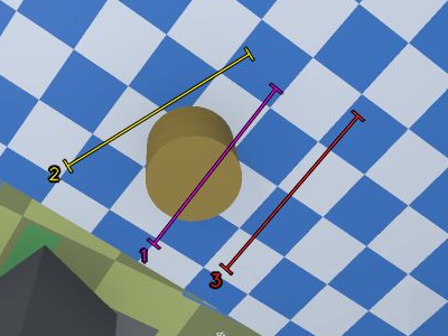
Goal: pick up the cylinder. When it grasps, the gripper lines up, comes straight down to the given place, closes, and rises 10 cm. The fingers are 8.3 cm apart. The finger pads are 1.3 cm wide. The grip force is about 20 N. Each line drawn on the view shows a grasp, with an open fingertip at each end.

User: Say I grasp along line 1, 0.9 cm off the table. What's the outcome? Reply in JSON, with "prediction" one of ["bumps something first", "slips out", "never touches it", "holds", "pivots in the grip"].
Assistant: {"prediction": "holds"}
